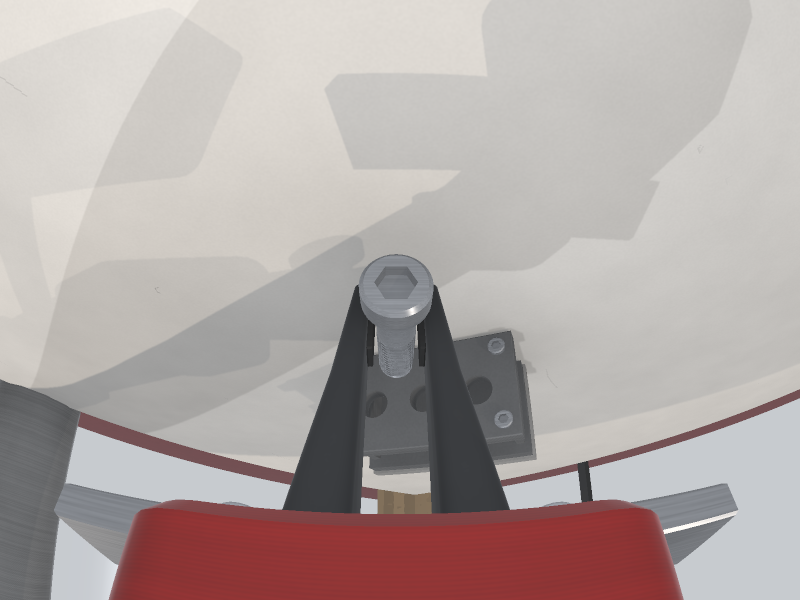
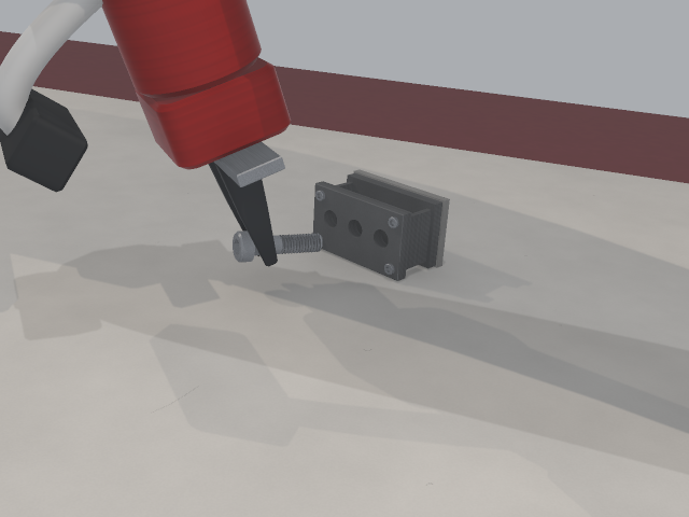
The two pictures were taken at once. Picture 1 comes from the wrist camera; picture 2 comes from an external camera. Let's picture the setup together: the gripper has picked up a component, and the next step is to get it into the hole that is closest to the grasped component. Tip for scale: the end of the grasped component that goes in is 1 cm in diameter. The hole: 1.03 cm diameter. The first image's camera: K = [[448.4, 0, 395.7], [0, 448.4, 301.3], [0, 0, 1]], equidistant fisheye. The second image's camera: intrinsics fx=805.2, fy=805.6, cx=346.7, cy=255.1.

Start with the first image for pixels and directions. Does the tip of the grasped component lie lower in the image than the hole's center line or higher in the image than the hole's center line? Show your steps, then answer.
Leading end at (396, 362), hole at (423, 397)
Gap along the axis ≈ 27.0 mm
Pushed straight in, it lands at (425, 393)
Its miss has a component of 3.7 px up in the image
Scale that way ≈ 2.71 px/mm
Offset = 3.7 / 2.71 = 1.4 mm
Answer: higher
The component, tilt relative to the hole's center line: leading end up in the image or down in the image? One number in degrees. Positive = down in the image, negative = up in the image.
-4
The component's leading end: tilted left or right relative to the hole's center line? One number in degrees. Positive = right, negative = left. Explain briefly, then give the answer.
Leading end at (396, 362)
30 mm back along its center line: (396, 315)
If it were straight, that would be at (349, 312)
The difference has a component of 43.7 px right
At about 3.95 px/mm, that's 43.7 / 3.95 = 11.1 mm
Its back end leans asin(11.1 / 30) = 22° that way, so its leading end points left
Answer: -22
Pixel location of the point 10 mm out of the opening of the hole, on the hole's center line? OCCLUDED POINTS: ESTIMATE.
(414, 387)
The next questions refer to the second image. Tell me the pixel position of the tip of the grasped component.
(318, 242)
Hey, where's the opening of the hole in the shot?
(355, 228)
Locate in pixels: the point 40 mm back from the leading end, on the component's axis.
(245, 246)
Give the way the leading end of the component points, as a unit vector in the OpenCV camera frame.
[0.90, -0.06, 0.43]
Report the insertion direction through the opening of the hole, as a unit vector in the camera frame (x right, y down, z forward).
[0.69, -0.24, 0.69]
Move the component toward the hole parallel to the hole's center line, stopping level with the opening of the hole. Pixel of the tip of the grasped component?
(354, 230)
